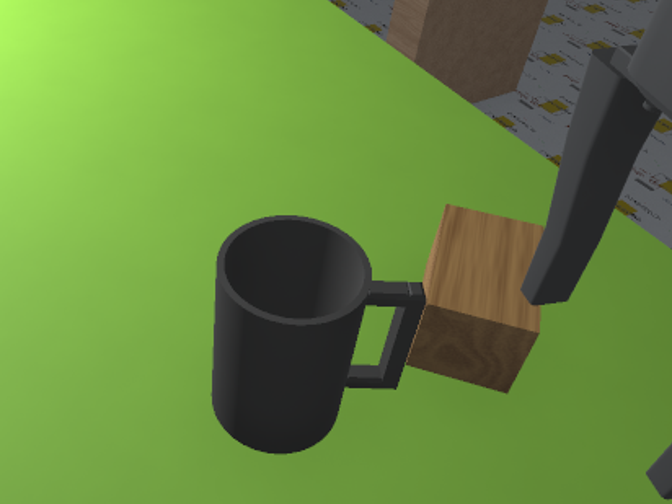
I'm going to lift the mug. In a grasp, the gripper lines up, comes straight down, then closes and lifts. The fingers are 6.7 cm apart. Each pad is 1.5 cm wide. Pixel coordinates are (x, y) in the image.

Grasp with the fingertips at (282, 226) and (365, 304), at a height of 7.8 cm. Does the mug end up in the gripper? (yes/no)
no
